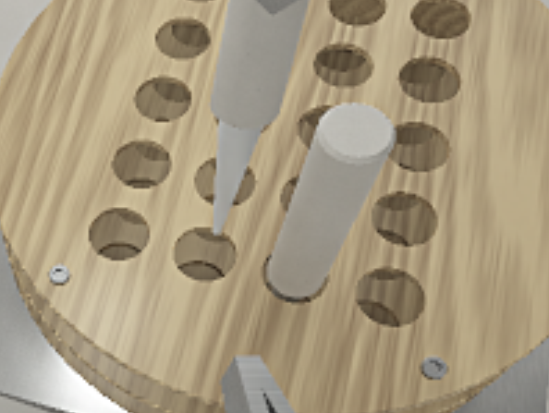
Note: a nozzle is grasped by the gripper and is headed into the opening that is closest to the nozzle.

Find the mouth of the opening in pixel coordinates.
[204, 253]
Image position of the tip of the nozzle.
[216, 231]
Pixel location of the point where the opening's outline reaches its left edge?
[173, 248]
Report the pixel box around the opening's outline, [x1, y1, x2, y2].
[173, 226, 236, 281]
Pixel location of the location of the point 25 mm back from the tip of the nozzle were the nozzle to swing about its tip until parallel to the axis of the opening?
[228, 178]
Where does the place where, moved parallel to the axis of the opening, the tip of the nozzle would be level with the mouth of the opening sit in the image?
[209, 265]
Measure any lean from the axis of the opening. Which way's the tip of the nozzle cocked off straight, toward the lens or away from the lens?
Toward
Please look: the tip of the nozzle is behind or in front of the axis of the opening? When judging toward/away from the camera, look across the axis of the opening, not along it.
In front
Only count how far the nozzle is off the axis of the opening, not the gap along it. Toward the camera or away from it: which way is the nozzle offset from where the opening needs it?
Toward
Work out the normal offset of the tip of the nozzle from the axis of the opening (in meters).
0.0040 m
